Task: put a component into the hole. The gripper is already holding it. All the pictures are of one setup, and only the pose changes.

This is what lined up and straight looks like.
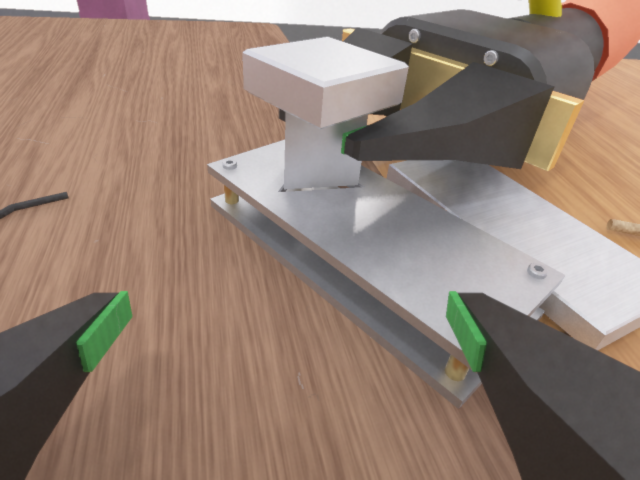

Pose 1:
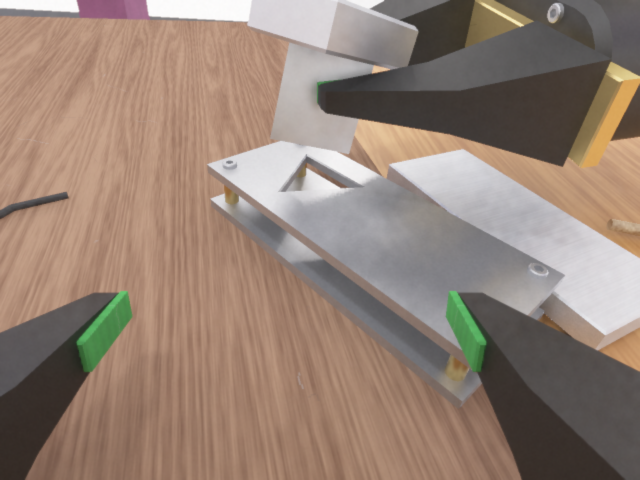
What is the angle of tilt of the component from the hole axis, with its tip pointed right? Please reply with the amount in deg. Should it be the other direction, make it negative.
-10
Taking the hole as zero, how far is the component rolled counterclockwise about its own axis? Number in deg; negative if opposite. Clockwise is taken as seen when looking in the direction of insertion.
-2
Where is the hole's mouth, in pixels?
[316, 176]
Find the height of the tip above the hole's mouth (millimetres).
13.8 mm

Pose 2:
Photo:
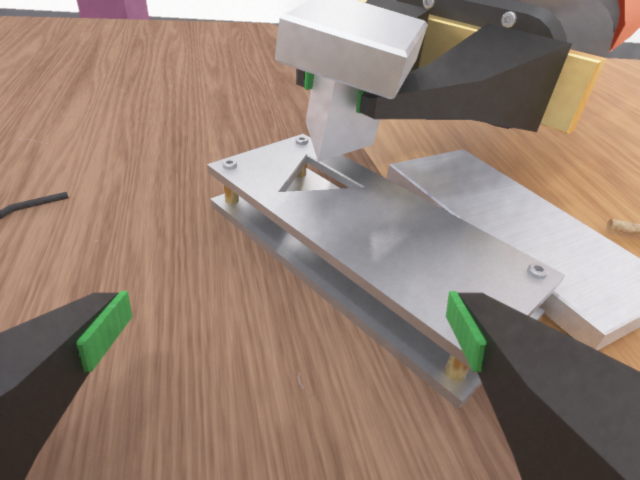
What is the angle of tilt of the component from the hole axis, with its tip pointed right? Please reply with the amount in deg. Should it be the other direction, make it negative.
-6
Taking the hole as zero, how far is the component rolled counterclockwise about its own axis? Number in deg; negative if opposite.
28
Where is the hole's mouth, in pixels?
[316, 176]
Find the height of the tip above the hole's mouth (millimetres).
10.8 mm

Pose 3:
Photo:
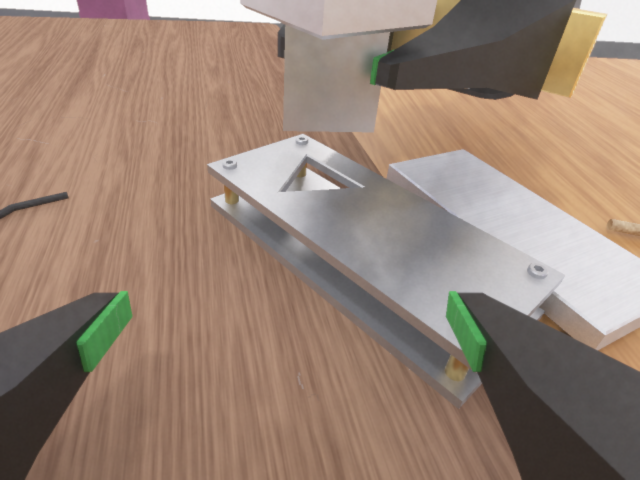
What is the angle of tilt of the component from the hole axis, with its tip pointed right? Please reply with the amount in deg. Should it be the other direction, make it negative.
0
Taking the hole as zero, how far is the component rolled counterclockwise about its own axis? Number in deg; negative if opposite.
-6
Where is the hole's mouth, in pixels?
[316, 176]
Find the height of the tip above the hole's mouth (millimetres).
24.5 mm

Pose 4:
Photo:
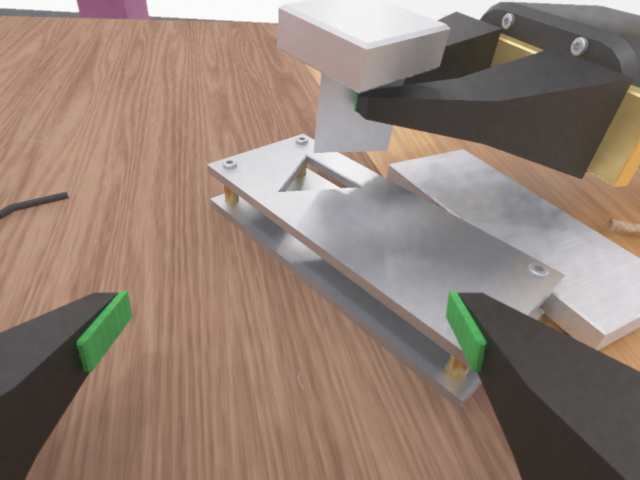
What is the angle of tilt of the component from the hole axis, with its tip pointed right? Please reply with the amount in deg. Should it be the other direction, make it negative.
-2
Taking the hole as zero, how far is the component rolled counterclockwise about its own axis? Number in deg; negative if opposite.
-1
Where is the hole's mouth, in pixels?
[316, 176]
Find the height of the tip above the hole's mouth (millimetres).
11.4 mm

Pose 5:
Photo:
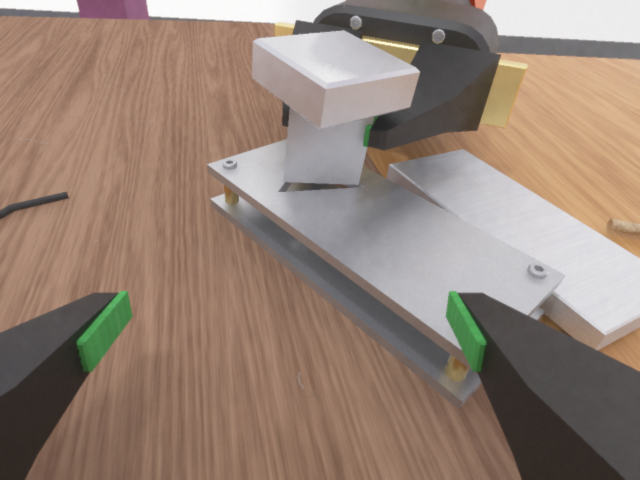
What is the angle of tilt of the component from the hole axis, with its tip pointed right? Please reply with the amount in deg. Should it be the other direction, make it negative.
-4
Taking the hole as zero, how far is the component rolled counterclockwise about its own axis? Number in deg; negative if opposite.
-5
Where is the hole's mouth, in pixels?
[316, 176]
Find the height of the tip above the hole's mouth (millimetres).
1.8 mm

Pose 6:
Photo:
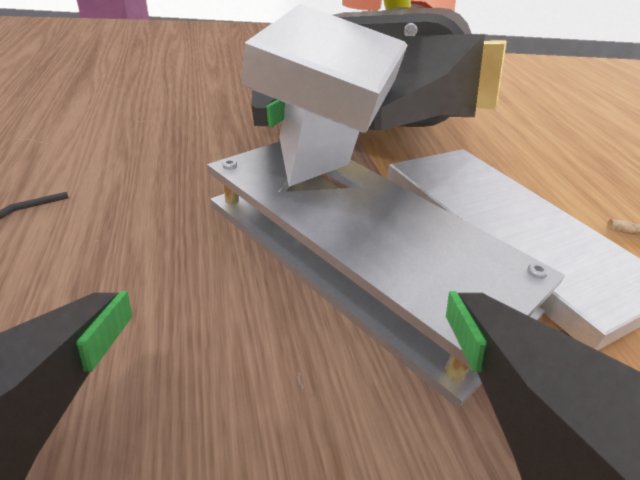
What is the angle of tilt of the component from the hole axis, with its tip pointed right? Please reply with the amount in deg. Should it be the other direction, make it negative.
-8
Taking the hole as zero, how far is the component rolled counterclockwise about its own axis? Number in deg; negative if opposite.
28
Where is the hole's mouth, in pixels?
[316, 176]
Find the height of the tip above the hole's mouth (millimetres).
7.7 mm

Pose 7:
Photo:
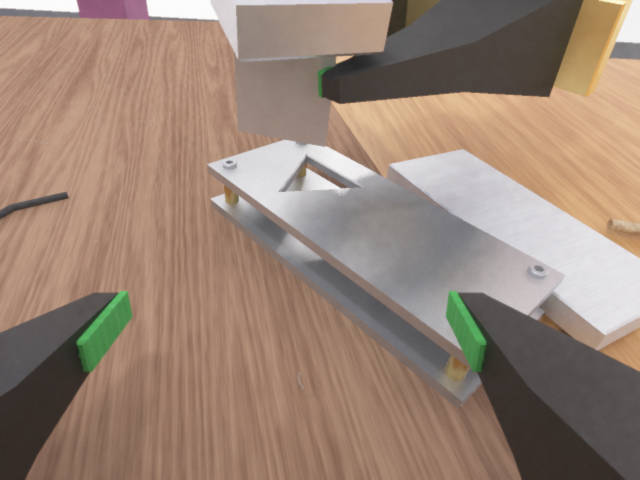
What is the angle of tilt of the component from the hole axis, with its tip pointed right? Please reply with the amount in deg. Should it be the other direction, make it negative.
-1
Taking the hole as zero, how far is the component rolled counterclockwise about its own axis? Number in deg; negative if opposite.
-23
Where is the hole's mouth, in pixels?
[316, 176]
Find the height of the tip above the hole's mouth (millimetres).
21.7 mm
